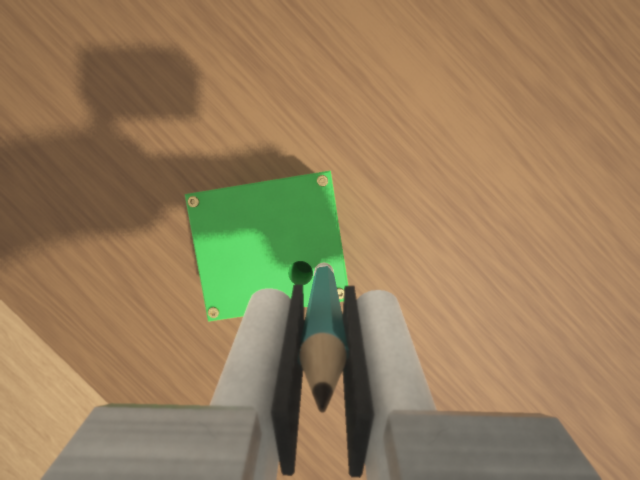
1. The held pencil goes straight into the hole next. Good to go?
No. Shift the held pencil 13.5 mm left and 2.8 mm down in the image. Then push it straight in.
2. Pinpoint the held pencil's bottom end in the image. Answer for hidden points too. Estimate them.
[324, 271]
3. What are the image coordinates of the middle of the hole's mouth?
[300, 273]
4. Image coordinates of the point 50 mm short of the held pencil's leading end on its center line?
[323, 298]
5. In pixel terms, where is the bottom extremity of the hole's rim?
[300, 285]
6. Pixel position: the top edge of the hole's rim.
[300, 260]
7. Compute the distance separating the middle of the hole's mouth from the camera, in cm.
14.8 cm
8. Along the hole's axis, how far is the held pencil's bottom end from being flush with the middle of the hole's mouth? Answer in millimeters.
Can't tell exactly from nearly end-on: roughly 3 to 19 mm. A look from the side would settle it.
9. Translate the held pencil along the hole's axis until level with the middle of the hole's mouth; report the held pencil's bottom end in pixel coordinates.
[324, 268]
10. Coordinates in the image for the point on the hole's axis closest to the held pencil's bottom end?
[298, 276]
